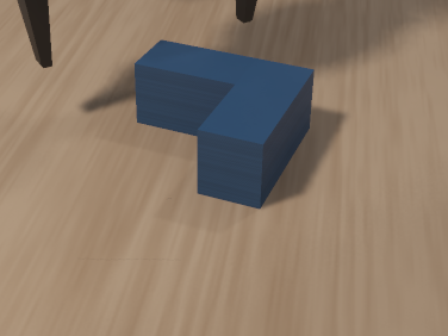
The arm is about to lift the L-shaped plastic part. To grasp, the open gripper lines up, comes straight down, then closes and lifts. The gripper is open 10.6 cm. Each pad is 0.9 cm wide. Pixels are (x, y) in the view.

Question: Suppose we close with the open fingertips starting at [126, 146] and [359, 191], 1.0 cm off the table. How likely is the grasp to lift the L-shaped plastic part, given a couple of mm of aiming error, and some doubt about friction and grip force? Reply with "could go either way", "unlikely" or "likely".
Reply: likely
